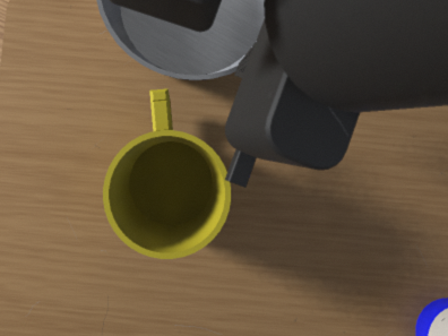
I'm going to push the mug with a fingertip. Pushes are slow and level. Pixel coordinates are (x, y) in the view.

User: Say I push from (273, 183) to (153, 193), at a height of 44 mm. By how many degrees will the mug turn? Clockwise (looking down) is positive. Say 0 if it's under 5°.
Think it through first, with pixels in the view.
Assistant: In the view, it goes mostly left.
The center of mass is at (168, 178).
The push's line passes below the center of mass.
Pushing left, below the center of mass, turns it clockwise.
Answer: 32
